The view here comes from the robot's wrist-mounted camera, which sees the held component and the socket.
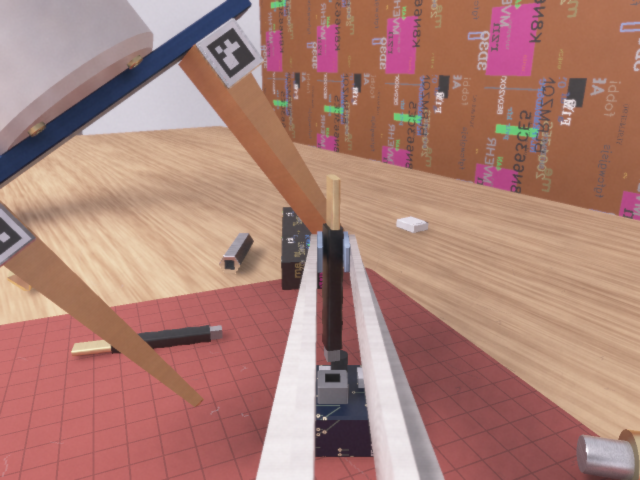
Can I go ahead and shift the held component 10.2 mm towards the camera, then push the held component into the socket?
Not yet. Roll the held component 14° clockwise, as seen from its tail end. Then make that move, and guide it straight in.
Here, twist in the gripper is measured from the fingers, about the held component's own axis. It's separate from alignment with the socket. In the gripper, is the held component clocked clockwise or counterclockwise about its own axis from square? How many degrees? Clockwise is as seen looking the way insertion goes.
Can't tell exactly from this view: somewhere between 3° counterclockwise and 33° counterclockwise. A closer look or another angle would help.
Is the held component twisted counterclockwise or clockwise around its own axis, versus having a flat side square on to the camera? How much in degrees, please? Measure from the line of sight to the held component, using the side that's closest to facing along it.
Unclear from this view: somewhere between 10° clockwise and 20° counterclockwise. I'd look again from closer, or from another side.
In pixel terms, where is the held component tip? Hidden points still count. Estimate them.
(331, 358)
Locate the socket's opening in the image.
(332, 378)
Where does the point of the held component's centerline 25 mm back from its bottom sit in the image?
(332, 297)
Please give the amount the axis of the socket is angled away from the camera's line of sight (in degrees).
56
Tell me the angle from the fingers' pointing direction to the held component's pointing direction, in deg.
90
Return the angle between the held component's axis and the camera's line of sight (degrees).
58
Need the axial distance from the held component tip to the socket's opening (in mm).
1.8
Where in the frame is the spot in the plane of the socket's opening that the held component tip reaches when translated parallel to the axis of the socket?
(331, 362)
